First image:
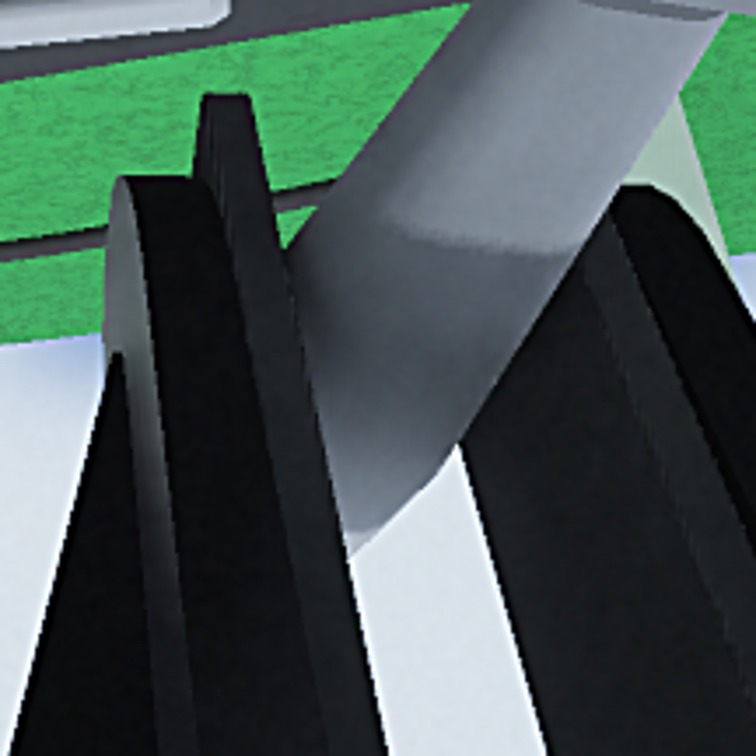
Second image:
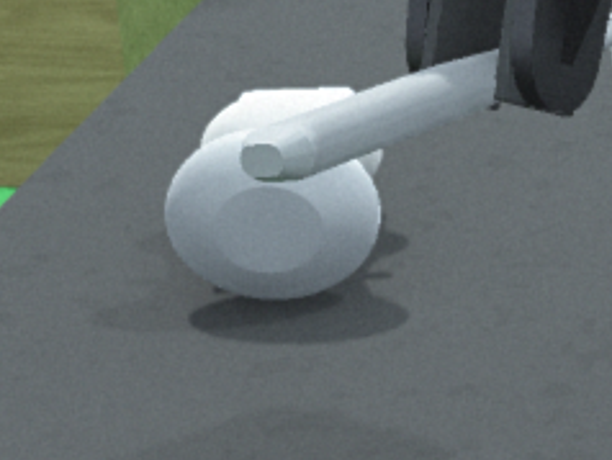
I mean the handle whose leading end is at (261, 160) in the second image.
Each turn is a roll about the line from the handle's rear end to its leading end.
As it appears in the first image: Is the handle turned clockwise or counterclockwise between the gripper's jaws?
Clockwise
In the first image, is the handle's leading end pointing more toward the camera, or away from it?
Away
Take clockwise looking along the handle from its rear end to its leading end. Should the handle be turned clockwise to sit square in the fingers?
No
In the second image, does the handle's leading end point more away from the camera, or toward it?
Toward
